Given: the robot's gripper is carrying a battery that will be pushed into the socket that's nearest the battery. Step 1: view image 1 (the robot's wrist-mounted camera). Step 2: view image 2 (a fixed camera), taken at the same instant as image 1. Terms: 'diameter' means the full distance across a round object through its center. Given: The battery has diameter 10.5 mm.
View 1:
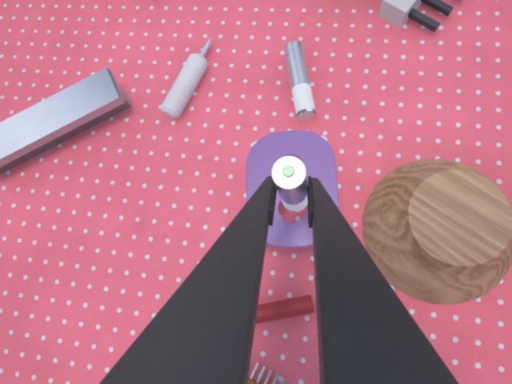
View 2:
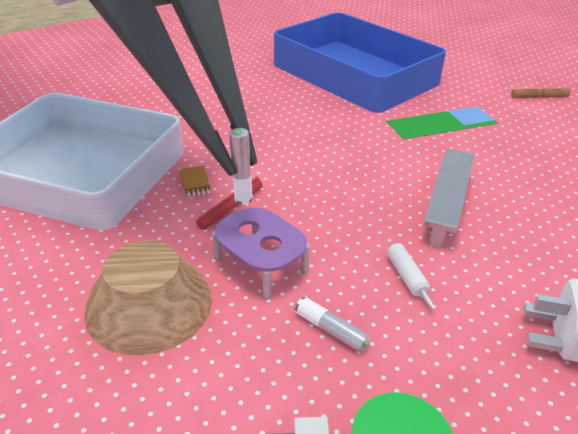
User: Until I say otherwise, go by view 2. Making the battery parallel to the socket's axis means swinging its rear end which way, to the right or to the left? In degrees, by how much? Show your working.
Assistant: Bottom at [243, 199]
30 mm back along its center line: [240, 154]
If it were straight, that would be at [241, 155]
The difference has a component of 1.4 px to the left
At about 1.82 px/mm, that's 1.4 / 1.82 = 0.8 mm
Its rear end leans asin(0.8 / 30) = 2° that way, so its bottom points to the right
Answer: right, 2 deg

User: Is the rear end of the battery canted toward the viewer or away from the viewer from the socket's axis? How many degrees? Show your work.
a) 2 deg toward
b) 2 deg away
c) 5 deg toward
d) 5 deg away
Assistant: Bottom at [243, 199]
30 mm back along its center line: [240, 154]
If it were straight, that would be at [241, 155]
The difference has a component of 1.1 px away from the viewer
At about 0.97 px/mm, that's 1.1 / 0.97 = 1.1 mm
Its rear end leans asin(1.1 / 30) = 2° that way, so its bottom points toward the viewer
Answer: b

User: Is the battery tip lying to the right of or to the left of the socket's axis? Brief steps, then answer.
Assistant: Bottom at [243, 199], socket at [249, 227]
Gap along the axis ≈ 21.7 mm
Pushed straight in, it lands at [244, 228]
Its miss has a component of 4.1 px to the left
Scale that way ≈ 1.64 px/mm
Offset = 4.1 / 1.64 = 2.5 mm
Answer: left

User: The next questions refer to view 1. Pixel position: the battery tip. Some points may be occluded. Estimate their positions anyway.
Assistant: [295, 199]

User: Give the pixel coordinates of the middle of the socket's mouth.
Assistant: [292, 208]

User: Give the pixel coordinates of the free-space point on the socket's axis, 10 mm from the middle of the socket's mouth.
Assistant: [291, 203]

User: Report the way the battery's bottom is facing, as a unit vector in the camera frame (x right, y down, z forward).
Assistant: [0.14, 0.21, 0.97]

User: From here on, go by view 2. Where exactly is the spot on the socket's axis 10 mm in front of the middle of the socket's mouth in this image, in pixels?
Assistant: [248, 214]

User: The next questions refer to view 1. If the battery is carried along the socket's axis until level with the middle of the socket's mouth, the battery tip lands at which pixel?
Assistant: [297, 210]

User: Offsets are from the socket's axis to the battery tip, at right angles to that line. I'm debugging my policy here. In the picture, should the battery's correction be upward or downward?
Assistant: Upward

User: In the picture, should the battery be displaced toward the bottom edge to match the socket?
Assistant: No
